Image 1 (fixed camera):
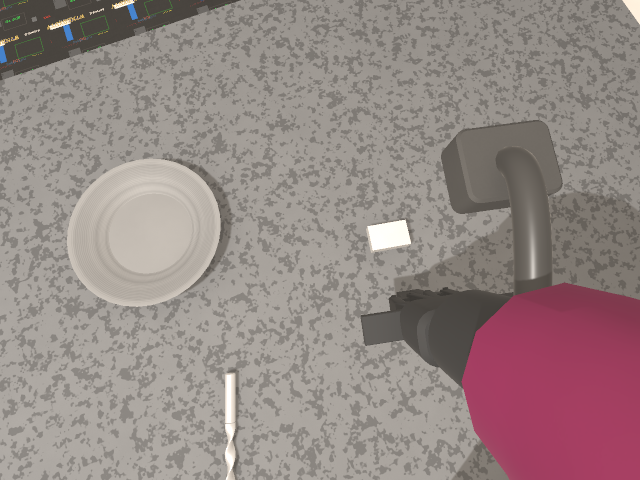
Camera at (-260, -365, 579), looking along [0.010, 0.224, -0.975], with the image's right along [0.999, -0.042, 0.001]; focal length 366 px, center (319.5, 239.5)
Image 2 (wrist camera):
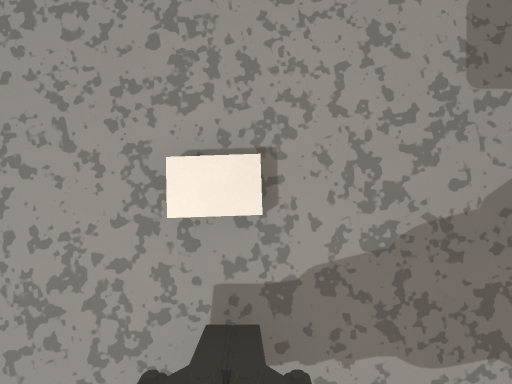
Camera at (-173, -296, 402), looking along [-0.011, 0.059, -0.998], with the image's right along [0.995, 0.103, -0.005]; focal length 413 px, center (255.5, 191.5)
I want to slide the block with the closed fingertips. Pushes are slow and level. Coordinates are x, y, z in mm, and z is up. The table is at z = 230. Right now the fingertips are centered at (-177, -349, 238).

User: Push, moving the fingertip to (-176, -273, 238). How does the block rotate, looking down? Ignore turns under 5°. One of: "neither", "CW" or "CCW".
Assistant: CCW
